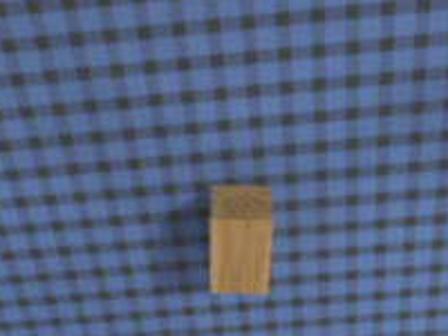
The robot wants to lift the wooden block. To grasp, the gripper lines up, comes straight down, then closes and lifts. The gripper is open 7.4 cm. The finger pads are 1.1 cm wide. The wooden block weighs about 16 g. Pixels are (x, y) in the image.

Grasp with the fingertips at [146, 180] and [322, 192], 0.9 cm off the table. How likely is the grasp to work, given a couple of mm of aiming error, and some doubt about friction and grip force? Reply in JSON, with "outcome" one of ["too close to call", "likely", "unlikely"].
{"outcome": "unlikely"}
